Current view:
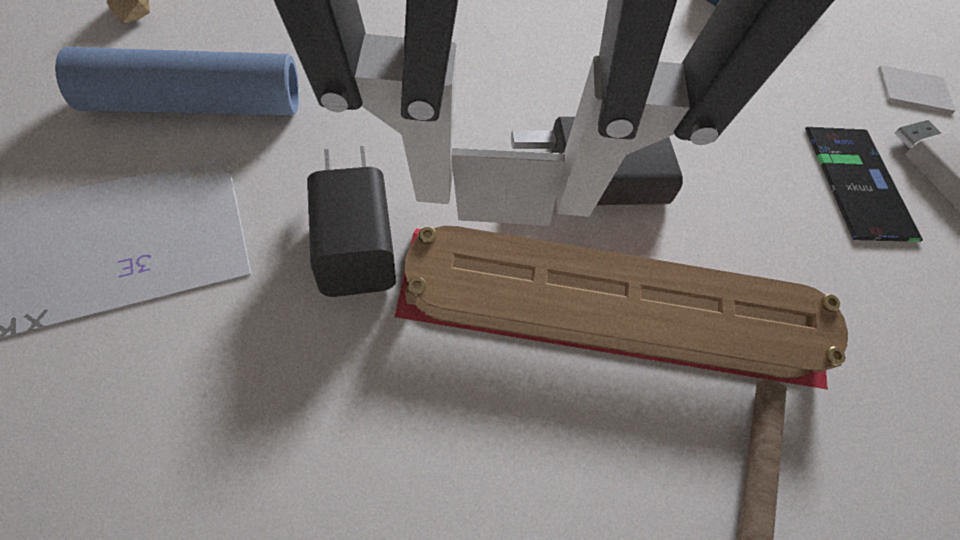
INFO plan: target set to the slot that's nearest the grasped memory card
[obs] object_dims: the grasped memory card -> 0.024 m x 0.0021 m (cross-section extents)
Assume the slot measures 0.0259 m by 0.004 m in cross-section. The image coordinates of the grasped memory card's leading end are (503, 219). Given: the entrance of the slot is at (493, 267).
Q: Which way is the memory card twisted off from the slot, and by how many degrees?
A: Counterclockwise, 5°

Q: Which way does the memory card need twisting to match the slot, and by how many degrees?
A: Clockwise, 5°

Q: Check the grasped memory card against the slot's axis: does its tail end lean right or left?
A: Left

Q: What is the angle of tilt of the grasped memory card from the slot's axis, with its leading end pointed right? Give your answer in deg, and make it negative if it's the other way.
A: 4

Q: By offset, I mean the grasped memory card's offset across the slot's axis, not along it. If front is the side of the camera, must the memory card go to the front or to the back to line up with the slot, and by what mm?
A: To the back, 1 mm.

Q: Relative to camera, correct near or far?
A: Far

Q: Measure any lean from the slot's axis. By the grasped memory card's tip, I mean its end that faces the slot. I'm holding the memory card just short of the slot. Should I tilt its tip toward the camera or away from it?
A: Toward the camera.

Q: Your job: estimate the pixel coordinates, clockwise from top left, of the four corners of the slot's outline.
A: (454, 255), (533, 268), (531, 279), (452, 266)

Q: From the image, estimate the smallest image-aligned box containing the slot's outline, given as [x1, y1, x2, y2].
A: [452, 255, 533, 279]

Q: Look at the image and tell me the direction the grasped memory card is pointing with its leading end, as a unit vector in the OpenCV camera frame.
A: [0.01, 0.35, 0.94]

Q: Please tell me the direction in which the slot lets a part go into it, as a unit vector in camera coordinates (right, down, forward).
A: [-0.07, 0.37, 0.93]

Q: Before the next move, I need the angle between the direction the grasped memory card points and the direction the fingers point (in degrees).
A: 8 deg

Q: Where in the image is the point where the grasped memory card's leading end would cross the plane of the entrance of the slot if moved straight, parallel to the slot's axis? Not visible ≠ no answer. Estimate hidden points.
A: (492, 270)

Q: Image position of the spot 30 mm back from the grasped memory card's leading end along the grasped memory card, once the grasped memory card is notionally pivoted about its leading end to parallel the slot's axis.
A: (518, 156)
